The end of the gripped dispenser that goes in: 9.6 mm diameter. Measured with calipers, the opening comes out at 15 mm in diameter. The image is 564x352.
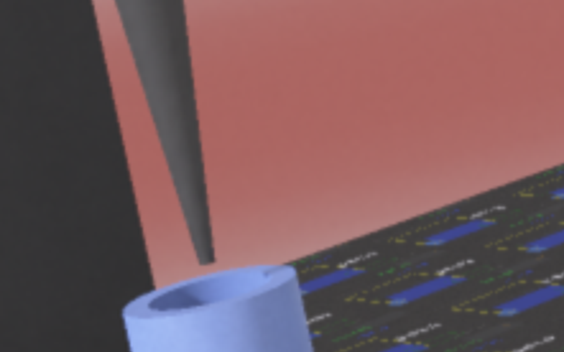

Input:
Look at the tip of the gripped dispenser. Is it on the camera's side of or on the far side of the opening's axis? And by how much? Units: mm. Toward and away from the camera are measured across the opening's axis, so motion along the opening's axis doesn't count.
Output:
camera's side, 0.7 mm

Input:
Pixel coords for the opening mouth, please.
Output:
(209, 291)

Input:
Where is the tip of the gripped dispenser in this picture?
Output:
(207, 263)

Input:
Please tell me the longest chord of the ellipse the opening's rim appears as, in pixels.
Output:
127 px

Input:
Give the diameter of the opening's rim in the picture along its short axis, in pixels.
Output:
25 px

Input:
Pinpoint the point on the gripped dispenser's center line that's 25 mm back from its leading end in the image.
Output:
(162, 58)

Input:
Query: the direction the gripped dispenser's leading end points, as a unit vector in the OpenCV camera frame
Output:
[0.21, 0.98, 0.04]

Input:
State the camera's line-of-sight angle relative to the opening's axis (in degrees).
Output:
78.9°

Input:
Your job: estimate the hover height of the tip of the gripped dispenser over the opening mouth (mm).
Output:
3.4 mm

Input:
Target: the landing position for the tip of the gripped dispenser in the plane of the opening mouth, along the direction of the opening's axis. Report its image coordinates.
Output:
(213, 291)

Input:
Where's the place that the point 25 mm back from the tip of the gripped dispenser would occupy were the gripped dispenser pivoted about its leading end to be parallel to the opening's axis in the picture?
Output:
(162, 58)
